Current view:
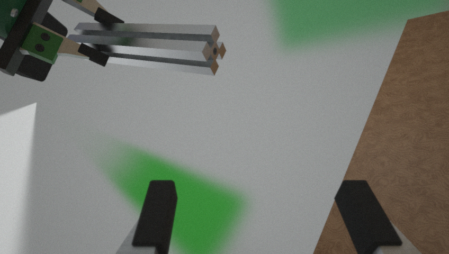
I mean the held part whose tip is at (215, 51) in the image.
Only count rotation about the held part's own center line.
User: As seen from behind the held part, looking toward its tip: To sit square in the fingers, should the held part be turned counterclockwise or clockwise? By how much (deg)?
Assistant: 11° clockwise

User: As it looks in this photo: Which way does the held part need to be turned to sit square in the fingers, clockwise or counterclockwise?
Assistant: Counterclockwise

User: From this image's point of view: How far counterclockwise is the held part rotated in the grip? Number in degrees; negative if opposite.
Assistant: -11
